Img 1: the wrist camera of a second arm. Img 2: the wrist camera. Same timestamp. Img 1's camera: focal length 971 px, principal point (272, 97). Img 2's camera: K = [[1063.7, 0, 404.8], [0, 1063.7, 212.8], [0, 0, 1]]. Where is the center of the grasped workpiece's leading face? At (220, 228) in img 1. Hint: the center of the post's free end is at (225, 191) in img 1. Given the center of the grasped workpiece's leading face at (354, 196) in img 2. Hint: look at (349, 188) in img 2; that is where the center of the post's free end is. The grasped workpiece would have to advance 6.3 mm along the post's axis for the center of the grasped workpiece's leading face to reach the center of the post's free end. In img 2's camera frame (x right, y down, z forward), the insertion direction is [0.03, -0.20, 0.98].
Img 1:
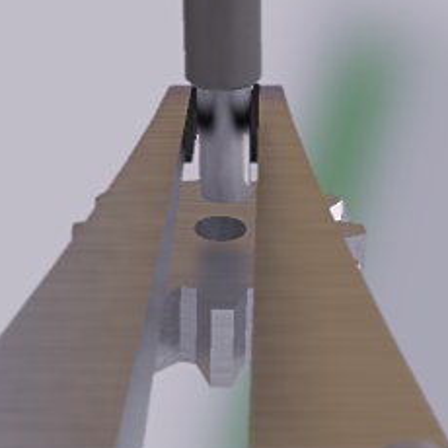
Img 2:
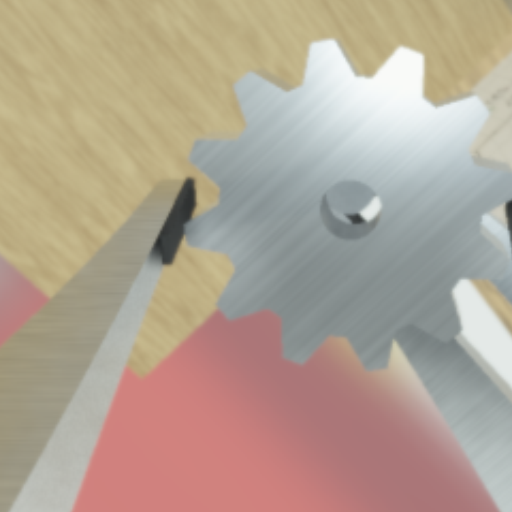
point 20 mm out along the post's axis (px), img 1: (227, 295)
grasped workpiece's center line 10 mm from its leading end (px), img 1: (219, 279)
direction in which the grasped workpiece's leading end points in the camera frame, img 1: [0.04, -0.94, -0.35]
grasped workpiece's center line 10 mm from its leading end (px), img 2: (351, 206)
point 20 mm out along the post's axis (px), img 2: (338, 212)
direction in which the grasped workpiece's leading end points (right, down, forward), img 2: [0.00, -0.17, 0.99]
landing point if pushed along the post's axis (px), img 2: (357, 189)
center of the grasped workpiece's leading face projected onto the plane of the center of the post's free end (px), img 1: (219, 194)
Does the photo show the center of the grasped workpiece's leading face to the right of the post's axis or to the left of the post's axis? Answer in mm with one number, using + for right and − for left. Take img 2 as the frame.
1.4
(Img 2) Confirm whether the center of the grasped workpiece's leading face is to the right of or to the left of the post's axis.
right
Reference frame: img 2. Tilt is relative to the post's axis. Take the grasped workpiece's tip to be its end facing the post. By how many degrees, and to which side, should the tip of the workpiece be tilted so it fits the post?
2° to the right
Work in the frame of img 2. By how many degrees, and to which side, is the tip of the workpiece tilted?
2° to the left
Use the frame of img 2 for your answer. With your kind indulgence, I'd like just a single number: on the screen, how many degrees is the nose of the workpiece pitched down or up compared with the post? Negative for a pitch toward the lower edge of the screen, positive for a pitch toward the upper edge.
-2°
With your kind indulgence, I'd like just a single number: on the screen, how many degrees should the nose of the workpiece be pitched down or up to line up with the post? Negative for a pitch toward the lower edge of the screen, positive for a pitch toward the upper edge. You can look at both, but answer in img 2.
+2°
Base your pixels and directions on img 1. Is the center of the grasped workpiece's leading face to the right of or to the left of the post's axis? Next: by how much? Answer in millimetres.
1.0 mm left
